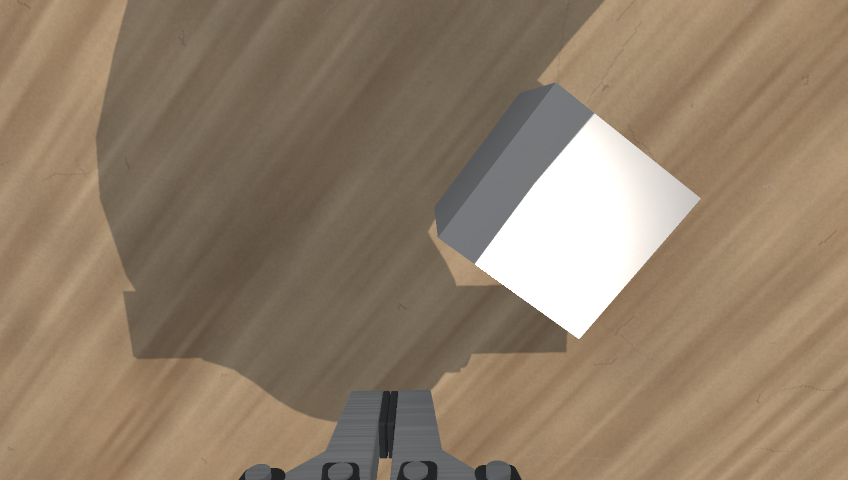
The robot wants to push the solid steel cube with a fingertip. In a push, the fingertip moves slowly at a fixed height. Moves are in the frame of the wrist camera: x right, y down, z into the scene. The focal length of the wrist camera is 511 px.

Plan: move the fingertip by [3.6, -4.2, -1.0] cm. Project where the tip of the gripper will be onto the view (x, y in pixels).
[543, 241]

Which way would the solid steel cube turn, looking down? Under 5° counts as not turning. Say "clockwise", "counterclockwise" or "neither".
counterclockwise
